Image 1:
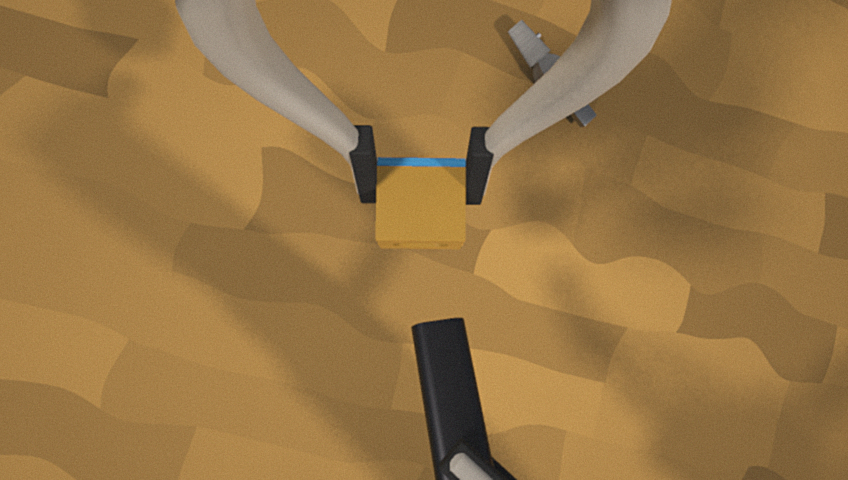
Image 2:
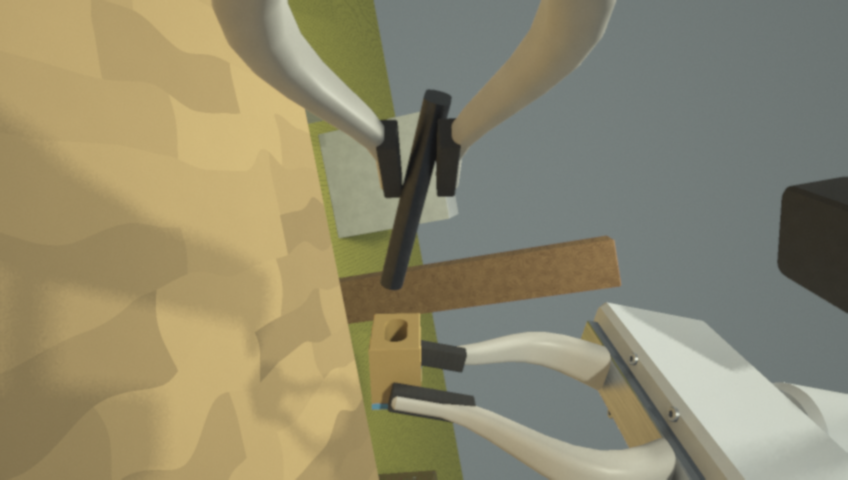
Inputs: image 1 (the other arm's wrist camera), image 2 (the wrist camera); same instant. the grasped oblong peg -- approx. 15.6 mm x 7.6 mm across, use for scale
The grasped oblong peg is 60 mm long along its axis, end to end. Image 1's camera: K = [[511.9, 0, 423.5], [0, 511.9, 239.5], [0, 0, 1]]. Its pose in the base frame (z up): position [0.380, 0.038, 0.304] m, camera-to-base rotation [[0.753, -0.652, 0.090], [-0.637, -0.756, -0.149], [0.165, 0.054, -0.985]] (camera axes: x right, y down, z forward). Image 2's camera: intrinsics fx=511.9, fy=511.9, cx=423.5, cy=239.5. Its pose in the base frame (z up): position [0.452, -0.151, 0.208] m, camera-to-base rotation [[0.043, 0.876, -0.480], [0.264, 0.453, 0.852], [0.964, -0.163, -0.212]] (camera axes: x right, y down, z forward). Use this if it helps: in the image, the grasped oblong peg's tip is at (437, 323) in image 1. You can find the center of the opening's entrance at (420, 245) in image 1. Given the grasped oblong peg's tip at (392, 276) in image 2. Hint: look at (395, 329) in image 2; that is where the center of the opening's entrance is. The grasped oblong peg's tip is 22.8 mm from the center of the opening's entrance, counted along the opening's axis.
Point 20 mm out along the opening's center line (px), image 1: (419, 313)
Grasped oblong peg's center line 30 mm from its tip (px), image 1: (457, 432)
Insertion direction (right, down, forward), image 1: [0.01, -0.99, 0.16]
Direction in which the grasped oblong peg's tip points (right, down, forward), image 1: [-0.16, -0.90, 0.39]
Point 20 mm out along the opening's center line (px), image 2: (393, 278)
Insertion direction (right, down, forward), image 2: [0.02, 0.94, 0.33]
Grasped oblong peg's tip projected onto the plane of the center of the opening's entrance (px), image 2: (395, 337)
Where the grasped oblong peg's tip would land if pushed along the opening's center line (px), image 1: (438, 245)

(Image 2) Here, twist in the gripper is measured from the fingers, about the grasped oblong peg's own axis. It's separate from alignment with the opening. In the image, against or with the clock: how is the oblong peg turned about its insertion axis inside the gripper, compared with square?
with the clock

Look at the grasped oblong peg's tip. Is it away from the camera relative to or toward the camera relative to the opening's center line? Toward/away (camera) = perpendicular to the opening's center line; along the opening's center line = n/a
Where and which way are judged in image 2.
Toward

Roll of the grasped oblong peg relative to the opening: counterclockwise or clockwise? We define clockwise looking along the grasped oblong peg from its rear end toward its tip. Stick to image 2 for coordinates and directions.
Clockwise

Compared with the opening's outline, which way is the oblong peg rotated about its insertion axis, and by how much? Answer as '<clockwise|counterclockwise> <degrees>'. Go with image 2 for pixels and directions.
clockwise 4

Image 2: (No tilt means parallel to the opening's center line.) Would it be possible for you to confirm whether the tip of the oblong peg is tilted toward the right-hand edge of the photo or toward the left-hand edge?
It is tilted toward the left-hand edge.

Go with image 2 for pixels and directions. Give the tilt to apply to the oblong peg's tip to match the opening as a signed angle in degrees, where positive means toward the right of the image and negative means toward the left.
+14°

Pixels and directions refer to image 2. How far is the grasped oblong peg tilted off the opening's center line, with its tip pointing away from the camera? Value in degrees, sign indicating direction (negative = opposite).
11

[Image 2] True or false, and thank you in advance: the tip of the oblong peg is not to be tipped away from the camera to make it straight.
True
